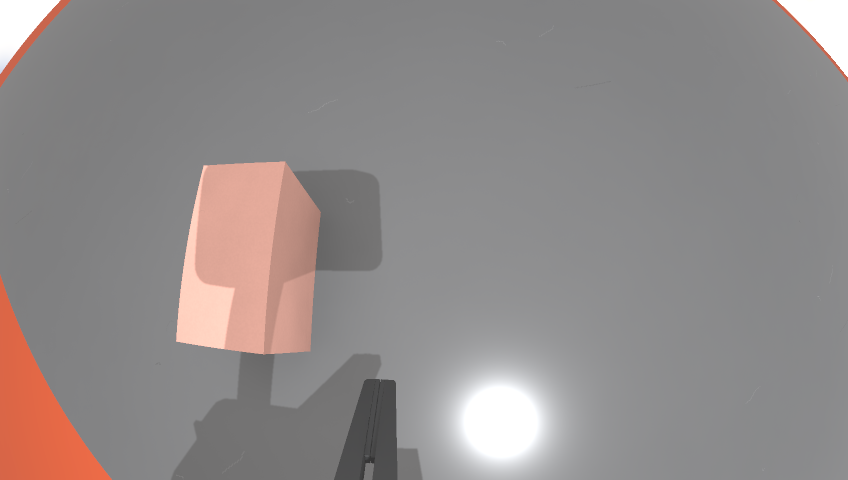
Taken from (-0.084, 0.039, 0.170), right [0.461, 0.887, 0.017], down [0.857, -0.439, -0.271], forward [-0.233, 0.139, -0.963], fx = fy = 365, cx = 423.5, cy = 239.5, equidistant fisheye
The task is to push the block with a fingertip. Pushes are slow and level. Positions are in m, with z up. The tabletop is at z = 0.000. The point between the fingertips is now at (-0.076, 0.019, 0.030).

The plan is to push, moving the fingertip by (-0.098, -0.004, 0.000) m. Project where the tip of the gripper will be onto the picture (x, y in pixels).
(279, 177)

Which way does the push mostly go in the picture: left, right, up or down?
up

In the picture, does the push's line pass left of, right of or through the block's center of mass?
Right of it

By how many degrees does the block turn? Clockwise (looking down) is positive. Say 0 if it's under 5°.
-16
